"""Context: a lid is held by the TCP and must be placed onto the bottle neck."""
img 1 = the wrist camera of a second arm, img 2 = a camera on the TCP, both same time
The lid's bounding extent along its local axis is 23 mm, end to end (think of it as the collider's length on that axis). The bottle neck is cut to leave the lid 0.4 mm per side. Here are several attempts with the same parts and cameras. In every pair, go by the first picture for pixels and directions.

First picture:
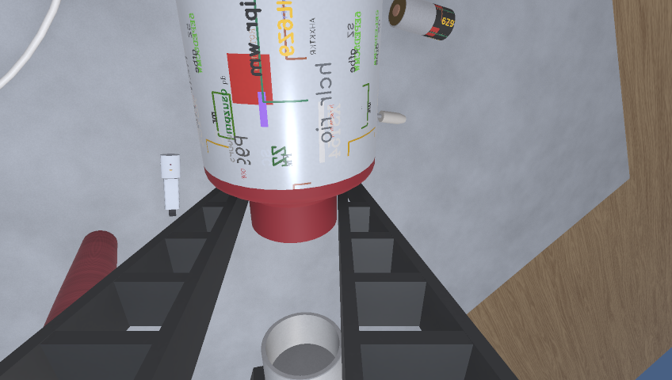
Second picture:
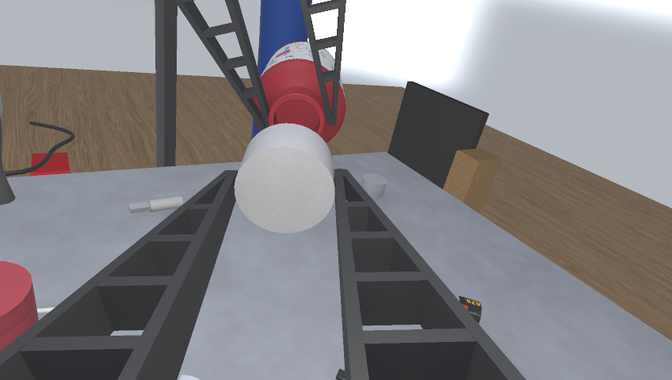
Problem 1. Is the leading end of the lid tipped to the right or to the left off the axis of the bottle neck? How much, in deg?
0.6° left

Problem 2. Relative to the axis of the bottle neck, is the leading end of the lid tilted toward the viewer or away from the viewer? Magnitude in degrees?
0.8° toward

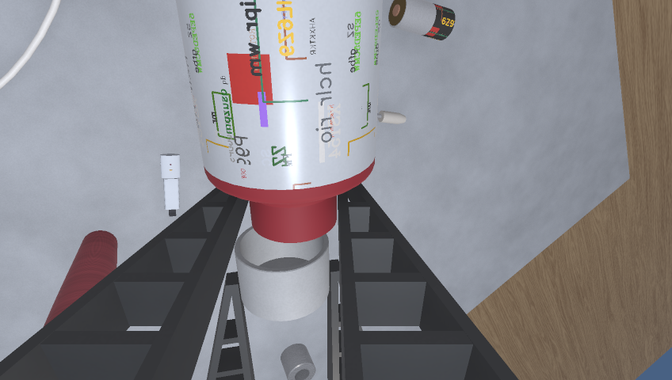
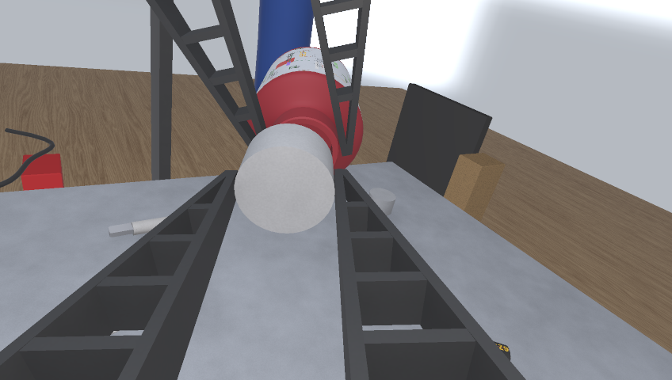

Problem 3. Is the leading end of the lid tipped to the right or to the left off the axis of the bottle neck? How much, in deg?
0.0°

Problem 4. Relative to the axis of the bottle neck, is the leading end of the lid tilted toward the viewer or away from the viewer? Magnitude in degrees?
0.0°

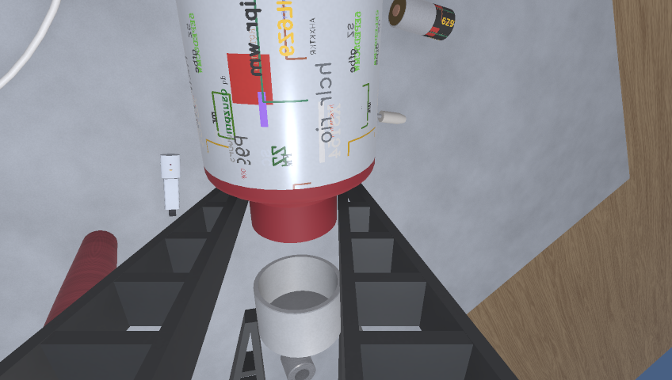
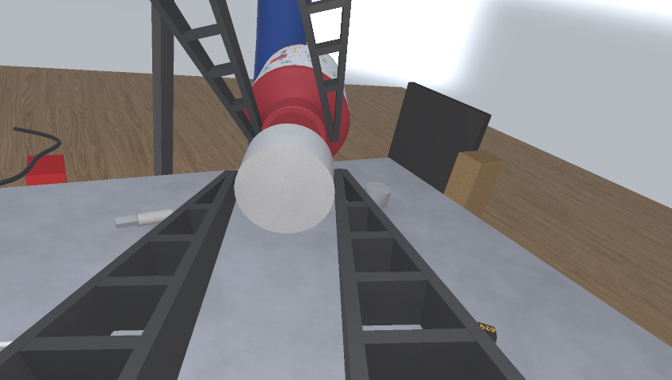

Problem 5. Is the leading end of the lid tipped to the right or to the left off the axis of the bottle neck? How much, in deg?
0.0°

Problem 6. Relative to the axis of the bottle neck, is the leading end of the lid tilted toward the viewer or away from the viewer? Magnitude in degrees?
0.0°

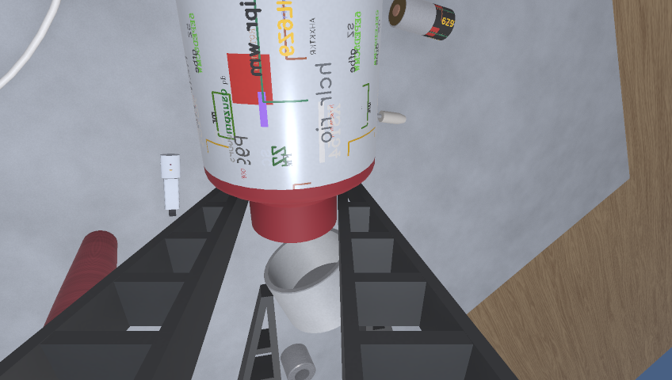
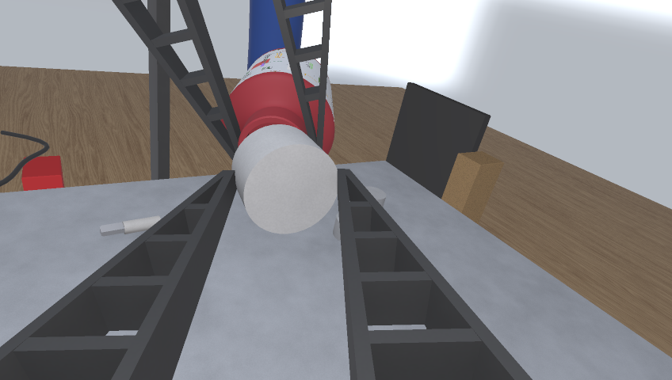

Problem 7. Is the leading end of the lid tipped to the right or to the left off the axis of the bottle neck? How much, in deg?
21.6° left

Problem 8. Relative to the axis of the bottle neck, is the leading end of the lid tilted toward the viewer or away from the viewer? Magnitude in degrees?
1.3° toward

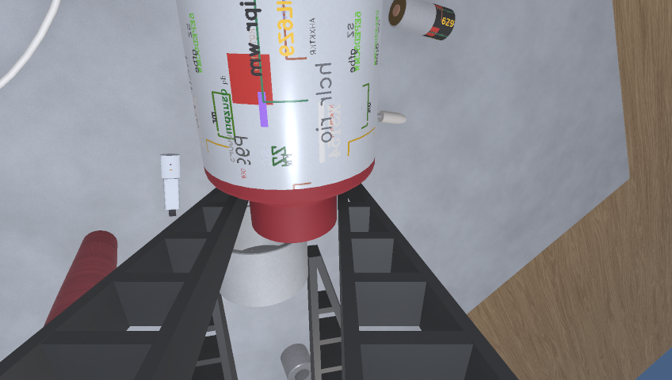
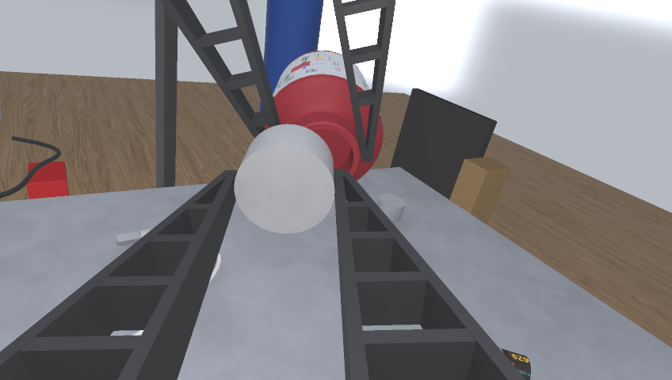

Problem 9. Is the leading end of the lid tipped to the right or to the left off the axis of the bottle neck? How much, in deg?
0.2° right

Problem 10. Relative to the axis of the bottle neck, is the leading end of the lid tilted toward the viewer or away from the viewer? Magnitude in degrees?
1.1° away

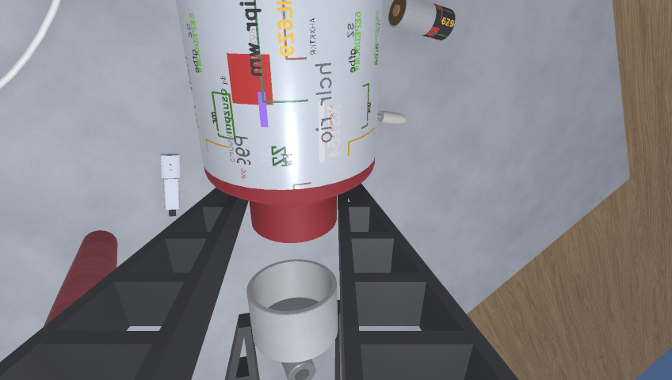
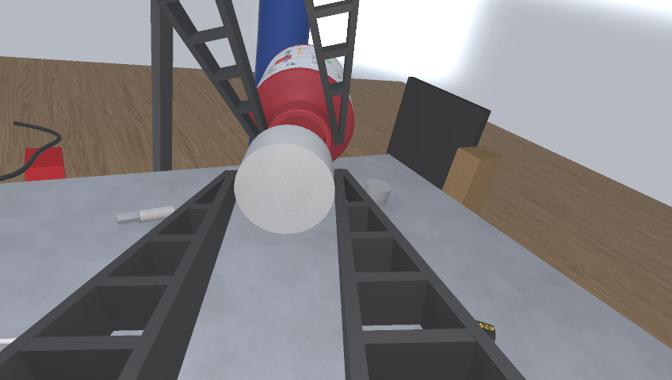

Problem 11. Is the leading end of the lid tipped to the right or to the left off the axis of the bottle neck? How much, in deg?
0.8° left

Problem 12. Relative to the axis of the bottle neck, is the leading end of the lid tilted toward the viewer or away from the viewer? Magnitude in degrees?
4.4° away
